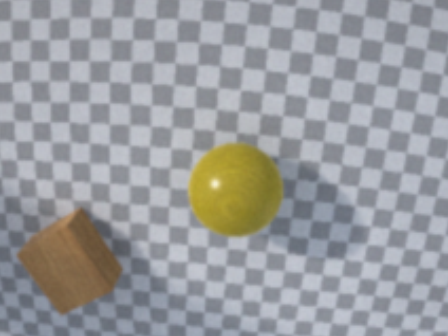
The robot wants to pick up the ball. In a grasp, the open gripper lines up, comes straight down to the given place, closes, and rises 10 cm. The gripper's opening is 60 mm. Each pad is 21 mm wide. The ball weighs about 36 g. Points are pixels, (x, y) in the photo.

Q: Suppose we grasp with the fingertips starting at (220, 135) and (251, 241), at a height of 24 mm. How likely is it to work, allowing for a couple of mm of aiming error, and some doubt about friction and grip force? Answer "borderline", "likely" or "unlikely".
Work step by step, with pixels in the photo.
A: Way in: clear.
The fingers overlap it by 24 mm from their tips.
Width at the pads: 48 mm
Once gripped, the pads press on it head-on.
Weight: about 36 g
Center of mass: (235, 190), 1 mm horizontally from the middle of where it's gripped
The pads can hold that.
Answer: likely
